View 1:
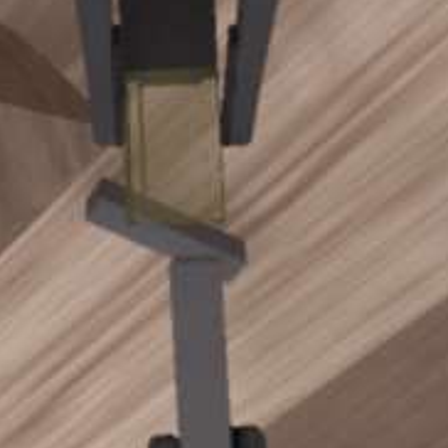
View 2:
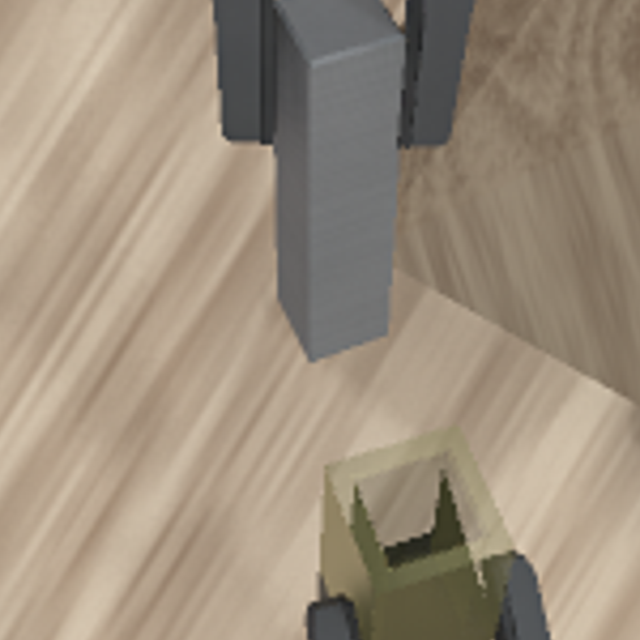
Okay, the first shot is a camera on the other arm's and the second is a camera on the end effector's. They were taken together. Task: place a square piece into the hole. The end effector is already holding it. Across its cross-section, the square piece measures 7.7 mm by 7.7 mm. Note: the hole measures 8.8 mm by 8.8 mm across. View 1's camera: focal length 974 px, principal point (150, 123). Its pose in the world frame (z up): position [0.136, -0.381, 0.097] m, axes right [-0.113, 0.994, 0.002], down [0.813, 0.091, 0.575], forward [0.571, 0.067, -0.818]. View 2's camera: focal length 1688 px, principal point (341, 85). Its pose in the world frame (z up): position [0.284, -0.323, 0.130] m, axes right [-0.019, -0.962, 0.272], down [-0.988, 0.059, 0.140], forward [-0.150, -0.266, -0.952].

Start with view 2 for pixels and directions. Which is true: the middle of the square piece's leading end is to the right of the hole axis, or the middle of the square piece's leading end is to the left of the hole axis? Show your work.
Leading end at (332, 318), hole at (418, 505)
Gap along the axis ≈ 6.3 mm
Pushed straight in, it lands at (330, 356)
Its miss has a component of 102.0 px left
Scale that way ≈ 10.95 px/mm
Offset = 102.0 / 10.95 = 9.3 mm
So: Left

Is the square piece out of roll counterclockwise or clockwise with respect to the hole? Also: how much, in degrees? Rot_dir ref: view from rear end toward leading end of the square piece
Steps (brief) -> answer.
Across its leading end, its midline runs from (293, 332) to (370, 305)
Matched to the hole, that would run from (292, 330) to (371, 307)
So it's rolled about 4° counterclockwise
So: Counterclockwise, 4°

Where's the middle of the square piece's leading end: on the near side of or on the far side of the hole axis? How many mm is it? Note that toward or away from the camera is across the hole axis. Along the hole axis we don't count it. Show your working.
View 2: leading end at (332, 318), hole at (418, 505)
View 1: leading end at (195, 257), hole at (177, 222)
Let g be the gap along the axis, d the offset away from view 2's camera, and s the offset to the right in view 2
s ≈ -9.3 mm
In view 2 it looks 15.2 mm out along the axis: 0.47 g + 0.88 d + 0.06 s = 15.2
In view 1 it looks 5.6 mm out along the axis: 1.0 g - 0.04 d + 0.02 s = 5.6
Solving: g = 6.4 mm, d = 14.5 mm
So: Far side, 14.5 mm

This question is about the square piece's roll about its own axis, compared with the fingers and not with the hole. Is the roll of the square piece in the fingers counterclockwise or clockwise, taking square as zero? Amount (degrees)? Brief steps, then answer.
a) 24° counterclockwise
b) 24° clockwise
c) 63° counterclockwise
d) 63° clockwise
Across its leading end, its midline runs from (293, 332) to (370, 305)
Square in the fingers, that would run from (290, 318) to (374, 319)
So it's rolled about 24° counterclockwise
So: a

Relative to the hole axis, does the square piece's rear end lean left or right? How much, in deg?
Left, 1°

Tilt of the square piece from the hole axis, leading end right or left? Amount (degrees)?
Right, 1°
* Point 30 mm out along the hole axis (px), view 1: (186, 441)
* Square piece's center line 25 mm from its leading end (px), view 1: (204, 419)
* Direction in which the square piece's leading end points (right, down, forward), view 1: [-0.05, -1.00, 0.04]
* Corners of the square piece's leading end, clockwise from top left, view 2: (277, 300), (353, 273), (388, 337), (309, 365)
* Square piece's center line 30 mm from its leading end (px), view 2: (336, 98)
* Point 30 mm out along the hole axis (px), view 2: (446, 314)
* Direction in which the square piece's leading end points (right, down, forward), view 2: [-0.01, 0.68, 0.74]
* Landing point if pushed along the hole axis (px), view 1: (193, 217)
